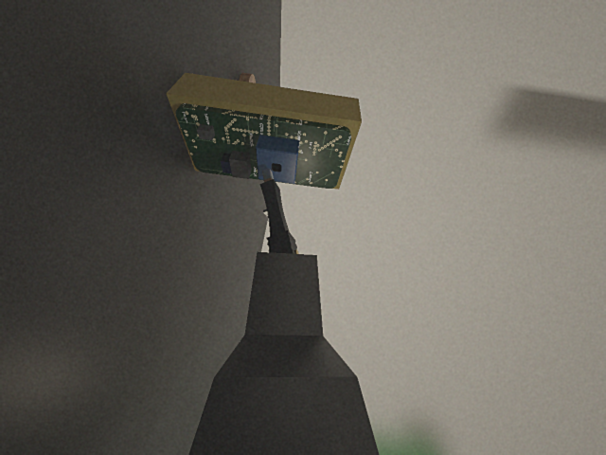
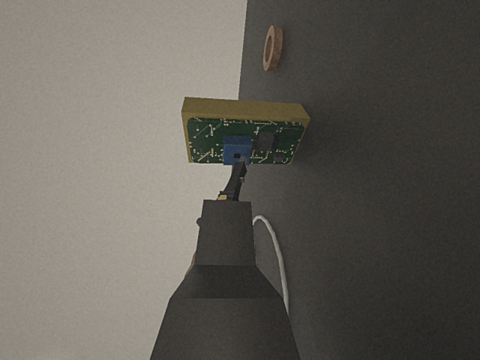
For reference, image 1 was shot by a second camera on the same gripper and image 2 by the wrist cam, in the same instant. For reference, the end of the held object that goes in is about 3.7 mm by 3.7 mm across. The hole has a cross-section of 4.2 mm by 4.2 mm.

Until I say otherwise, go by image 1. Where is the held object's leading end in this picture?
[267, 171]
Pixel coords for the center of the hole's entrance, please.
[276, 167]
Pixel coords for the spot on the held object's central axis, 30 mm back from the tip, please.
[279, 231]
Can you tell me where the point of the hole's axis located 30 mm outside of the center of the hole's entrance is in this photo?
[264, 222]
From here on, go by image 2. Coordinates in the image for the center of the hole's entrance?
[237, 156]
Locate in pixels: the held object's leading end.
[243, 158]
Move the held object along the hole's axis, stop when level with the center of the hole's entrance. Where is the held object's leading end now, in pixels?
[243, 155]
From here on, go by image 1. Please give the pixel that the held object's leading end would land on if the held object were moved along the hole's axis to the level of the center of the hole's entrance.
[268, 167]
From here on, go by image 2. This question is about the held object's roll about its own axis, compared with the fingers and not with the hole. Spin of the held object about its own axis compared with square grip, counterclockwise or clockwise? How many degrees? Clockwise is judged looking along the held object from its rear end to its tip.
Unclear from this view: somewhere between 1 degree clockwise and 33 degrees counterclockwise. I'd look again from closer, or from another side.
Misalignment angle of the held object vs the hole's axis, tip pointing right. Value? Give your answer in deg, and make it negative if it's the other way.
17
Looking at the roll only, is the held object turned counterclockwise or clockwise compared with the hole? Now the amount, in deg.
Hard to tell from this view: somewhere between 13 degrees counterclockwise and 48 degrees counterclockwise. I'd look again from closer, or from another side.
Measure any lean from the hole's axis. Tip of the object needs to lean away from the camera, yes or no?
No
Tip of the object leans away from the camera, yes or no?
Yes
